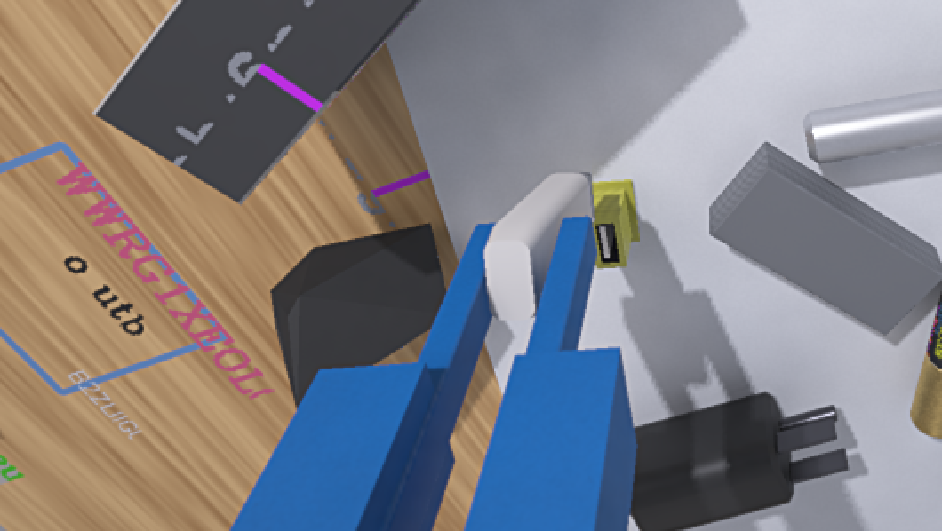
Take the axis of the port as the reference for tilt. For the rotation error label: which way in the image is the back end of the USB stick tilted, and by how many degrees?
Left, 10°

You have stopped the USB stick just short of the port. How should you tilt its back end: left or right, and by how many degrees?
Right, 10°

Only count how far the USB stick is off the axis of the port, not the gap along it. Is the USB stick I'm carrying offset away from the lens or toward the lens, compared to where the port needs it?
It's offset toward the lens.

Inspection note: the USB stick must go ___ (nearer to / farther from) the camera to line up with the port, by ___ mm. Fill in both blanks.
Farther from, 14.8 mm

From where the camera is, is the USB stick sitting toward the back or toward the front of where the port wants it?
front

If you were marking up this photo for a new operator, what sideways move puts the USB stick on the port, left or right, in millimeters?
Right, 8.1 mm

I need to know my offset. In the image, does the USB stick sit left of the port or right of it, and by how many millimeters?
Left of it, 8.1 mm

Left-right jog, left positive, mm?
-8.1 mm

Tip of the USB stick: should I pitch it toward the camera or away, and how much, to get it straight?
Toward, 14°

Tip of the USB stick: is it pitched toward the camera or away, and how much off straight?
Away, 14°

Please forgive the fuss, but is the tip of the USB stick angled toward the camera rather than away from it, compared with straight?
No
